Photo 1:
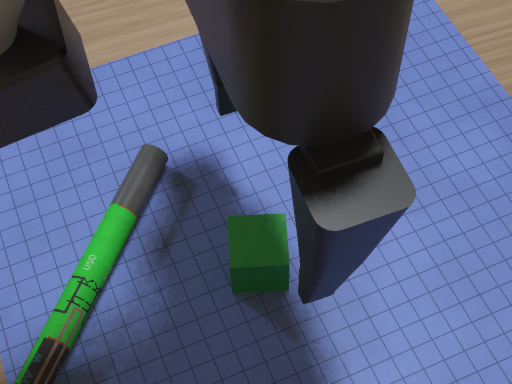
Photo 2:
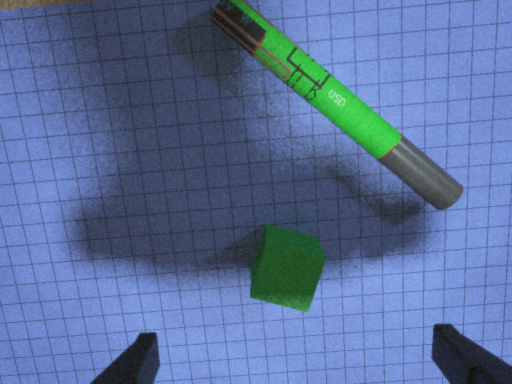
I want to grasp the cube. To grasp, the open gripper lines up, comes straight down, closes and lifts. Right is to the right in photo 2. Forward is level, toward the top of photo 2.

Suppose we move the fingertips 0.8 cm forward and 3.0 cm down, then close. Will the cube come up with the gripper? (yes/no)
no

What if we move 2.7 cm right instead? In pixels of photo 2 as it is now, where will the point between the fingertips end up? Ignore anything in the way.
(373, 345)

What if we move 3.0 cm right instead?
(381, 345)

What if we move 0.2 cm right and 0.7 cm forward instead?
(299, 328)

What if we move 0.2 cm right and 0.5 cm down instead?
(299, 336)

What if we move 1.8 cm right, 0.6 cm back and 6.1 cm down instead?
(316, 282)

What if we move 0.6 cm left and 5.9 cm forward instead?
(279, 176)
